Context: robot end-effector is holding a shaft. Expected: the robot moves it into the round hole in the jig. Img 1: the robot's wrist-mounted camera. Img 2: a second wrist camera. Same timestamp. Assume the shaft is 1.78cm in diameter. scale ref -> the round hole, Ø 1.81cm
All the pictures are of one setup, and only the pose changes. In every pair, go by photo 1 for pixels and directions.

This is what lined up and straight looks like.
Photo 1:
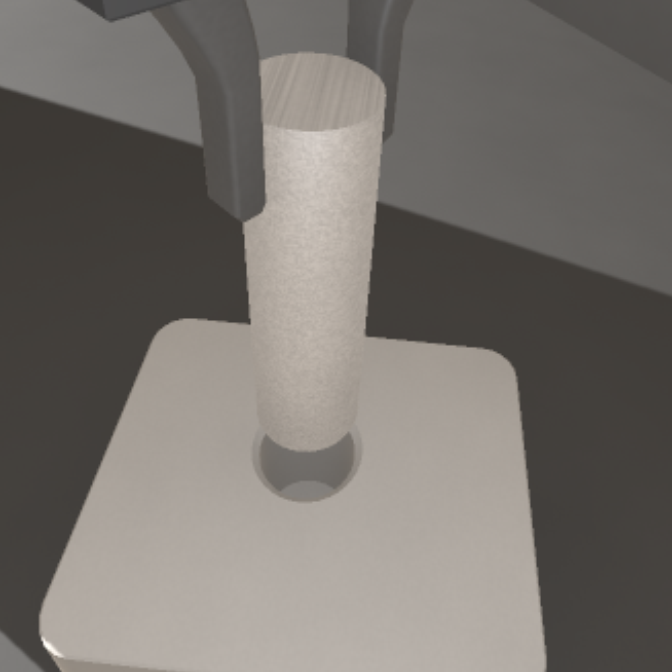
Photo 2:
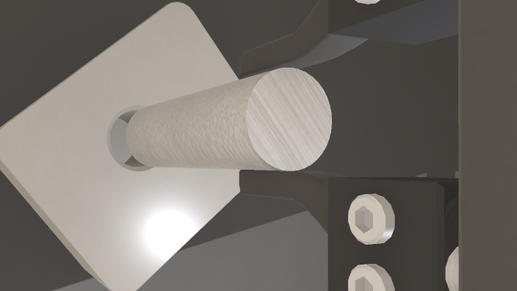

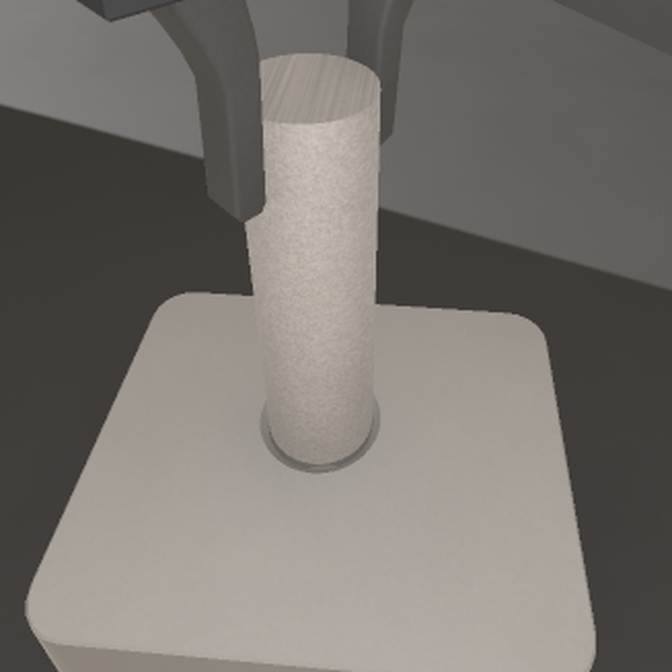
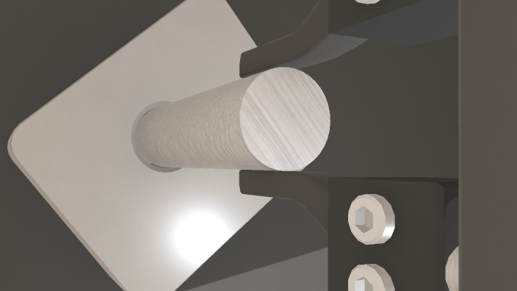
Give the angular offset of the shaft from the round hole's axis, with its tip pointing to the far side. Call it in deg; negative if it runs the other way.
0
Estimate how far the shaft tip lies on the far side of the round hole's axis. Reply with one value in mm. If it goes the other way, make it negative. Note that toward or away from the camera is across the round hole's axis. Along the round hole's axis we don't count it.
-0.1
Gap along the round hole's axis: 0.2 mm

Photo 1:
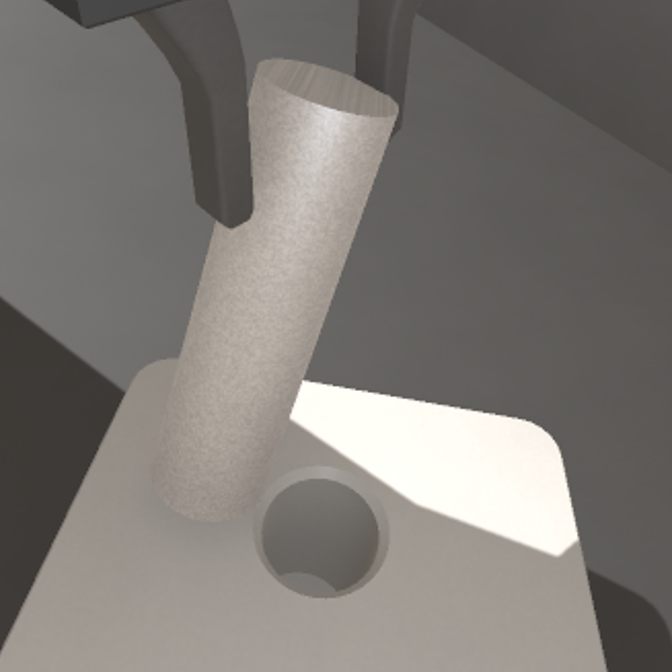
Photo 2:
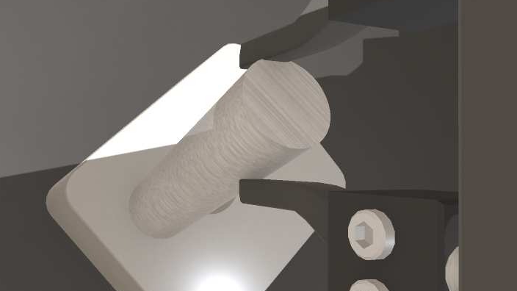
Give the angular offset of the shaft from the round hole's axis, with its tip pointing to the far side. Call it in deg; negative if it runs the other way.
-9
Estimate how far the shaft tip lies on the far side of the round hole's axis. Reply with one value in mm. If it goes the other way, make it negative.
5.3
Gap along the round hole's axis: 1.9 mm

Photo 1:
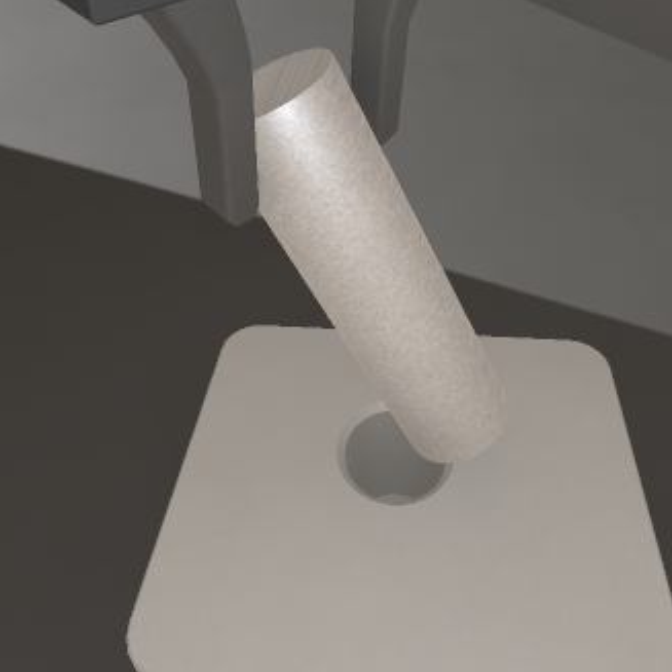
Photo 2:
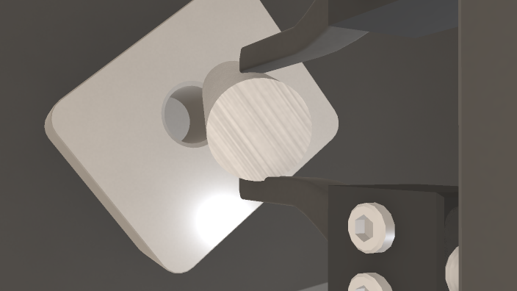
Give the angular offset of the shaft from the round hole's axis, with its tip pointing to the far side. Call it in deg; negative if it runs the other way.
0
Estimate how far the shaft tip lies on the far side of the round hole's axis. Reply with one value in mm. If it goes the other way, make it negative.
-0.1
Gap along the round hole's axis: 11.1 mm
